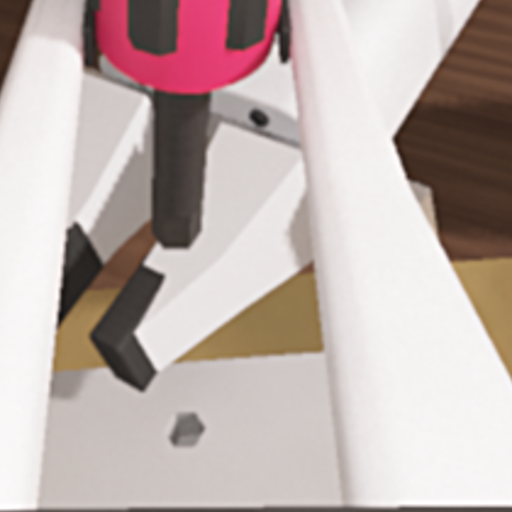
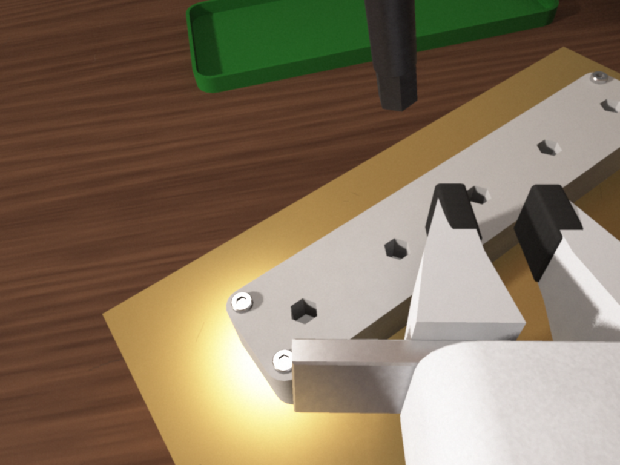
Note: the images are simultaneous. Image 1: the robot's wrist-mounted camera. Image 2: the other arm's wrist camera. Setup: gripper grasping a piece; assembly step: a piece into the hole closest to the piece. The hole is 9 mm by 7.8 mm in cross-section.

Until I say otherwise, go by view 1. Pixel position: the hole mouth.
(184, 429)

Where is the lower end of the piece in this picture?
(176, 233)

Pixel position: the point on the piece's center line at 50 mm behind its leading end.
(186, 10)

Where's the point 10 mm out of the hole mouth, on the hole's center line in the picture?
(178, 406)

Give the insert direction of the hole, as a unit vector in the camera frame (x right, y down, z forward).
[0.12, 0.74, 0.67]

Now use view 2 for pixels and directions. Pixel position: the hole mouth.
(397, 248)

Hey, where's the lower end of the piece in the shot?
(397, 99)

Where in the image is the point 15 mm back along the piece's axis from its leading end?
(392, 41)

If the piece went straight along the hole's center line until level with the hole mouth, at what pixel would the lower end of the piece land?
(386, 264)

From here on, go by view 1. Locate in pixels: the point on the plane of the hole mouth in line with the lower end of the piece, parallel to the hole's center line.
(216, 417)

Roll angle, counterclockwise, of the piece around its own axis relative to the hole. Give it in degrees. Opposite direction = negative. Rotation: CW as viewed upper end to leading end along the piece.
0

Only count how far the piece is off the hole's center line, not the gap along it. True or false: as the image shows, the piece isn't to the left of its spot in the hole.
True

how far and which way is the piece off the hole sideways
7.1 mm right

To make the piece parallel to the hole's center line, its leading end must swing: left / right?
right

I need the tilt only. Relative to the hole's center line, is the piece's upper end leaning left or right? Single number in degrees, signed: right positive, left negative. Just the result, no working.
9

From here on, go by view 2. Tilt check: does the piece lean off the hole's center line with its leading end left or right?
right
